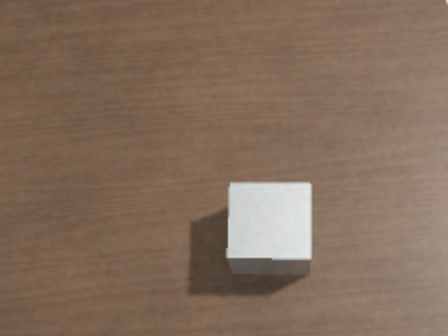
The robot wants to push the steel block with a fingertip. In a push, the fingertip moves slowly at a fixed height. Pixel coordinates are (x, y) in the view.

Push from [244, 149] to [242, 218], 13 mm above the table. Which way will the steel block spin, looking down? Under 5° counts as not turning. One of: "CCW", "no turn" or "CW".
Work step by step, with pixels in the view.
In the view, it goes mostly down.
The center of mass is at [270, 230].
The push's line passes left of the center of mass.
Pushing down, left of the center of mass, turns it counterclockwise.
Answer: CCW
